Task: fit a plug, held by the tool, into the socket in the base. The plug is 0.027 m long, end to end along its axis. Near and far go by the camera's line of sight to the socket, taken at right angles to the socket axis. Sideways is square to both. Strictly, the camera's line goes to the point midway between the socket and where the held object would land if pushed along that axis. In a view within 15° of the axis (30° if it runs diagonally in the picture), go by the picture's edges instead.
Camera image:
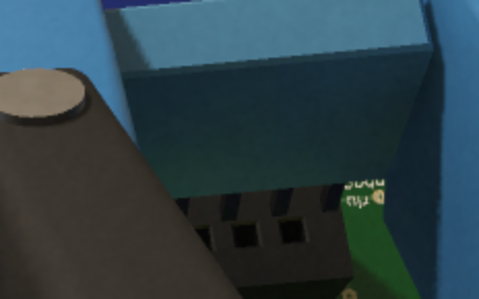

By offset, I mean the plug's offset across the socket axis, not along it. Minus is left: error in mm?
0.9 mm
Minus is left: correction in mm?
-0.9 mm
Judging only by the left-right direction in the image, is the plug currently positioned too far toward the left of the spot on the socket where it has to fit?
No
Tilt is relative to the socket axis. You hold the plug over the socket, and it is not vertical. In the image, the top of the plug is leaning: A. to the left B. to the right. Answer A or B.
A
